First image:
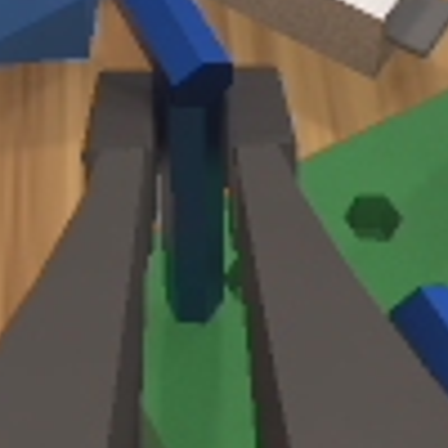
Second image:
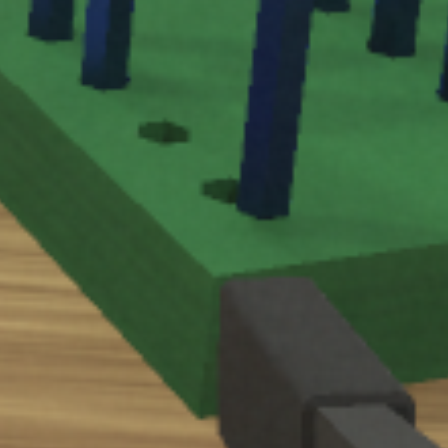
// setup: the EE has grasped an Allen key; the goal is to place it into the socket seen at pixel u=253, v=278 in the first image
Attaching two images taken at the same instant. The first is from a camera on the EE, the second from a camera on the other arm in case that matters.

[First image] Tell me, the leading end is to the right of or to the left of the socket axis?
Left

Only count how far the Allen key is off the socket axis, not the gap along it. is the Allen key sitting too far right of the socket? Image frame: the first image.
no

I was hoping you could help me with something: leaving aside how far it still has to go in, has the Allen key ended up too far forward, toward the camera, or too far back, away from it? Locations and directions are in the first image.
forward

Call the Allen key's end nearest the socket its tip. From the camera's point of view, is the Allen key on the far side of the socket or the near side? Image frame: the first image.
The near side

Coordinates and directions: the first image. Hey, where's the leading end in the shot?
(194, 301)

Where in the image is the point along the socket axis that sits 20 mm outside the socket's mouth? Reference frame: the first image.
(256, 186)

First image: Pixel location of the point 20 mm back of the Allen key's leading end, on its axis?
(191, 209)

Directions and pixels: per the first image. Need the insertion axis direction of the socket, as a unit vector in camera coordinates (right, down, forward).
[-0.01, 0.68, 0.74]

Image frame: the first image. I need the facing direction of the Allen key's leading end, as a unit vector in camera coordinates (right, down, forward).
[-0.01, 0.68, 0.74]

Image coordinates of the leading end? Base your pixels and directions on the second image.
(262, 209)

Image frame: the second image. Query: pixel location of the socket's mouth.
(229, 191)

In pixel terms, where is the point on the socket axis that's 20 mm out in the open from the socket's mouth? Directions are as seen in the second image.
(247, 29)

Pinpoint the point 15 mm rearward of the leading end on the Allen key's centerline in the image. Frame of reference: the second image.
(276, 86)

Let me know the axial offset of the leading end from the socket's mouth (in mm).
1.4

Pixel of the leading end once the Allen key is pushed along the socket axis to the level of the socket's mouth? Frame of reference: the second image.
(261, 220)

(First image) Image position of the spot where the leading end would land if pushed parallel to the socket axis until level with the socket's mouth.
(194, 307)
